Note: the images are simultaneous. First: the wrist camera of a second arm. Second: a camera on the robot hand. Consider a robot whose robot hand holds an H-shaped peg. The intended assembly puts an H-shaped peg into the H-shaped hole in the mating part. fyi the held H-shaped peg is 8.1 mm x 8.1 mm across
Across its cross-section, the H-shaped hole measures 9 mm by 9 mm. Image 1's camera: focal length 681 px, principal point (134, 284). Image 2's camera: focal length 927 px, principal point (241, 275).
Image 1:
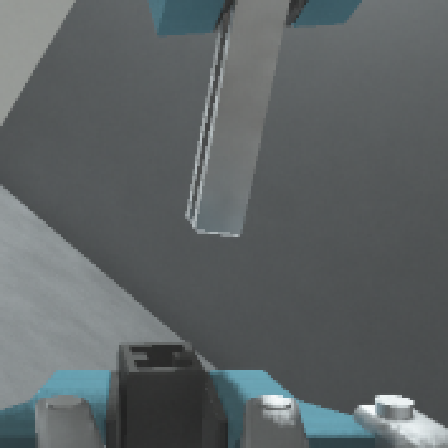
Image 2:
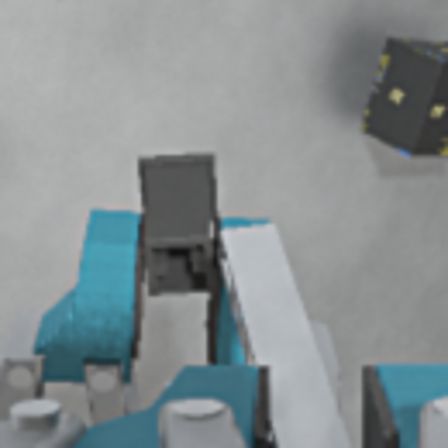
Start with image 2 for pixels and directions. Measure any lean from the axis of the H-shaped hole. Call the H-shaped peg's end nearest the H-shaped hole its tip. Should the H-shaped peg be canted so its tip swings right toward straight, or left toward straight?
Right
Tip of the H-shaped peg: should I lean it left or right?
Right.
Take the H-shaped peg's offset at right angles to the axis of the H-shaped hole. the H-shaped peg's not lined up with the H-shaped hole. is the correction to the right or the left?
to the left
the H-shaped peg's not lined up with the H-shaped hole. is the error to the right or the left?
to the right
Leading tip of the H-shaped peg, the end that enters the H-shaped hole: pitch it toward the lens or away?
Away
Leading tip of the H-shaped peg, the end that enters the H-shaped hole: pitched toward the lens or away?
Toward the lens
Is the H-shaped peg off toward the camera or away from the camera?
toward the camera
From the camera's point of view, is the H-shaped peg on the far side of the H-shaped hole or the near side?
The near side
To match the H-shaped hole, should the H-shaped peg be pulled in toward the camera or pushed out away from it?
Pushed out
